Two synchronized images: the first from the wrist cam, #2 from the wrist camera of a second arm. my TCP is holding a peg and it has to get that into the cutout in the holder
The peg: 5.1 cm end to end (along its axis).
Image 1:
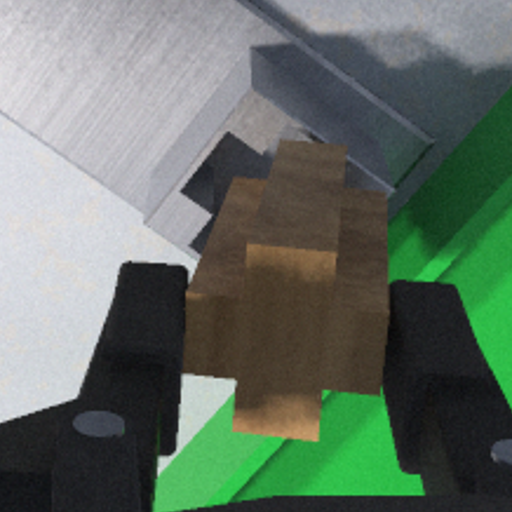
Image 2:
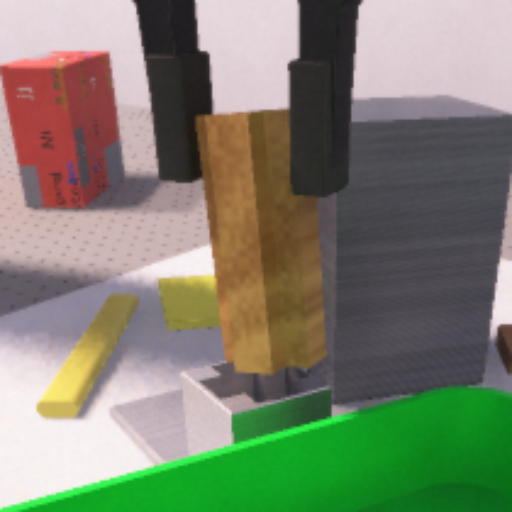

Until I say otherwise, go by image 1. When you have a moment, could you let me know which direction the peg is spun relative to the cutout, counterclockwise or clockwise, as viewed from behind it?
Counterclockwise
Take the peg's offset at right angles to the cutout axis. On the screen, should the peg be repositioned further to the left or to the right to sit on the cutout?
It should be repositioned further to the left.
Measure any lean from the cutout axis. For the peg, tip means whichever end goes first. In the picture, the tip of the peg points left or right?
right
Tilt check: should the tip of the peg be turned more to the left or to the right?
left
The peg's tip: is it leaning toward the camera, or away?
away
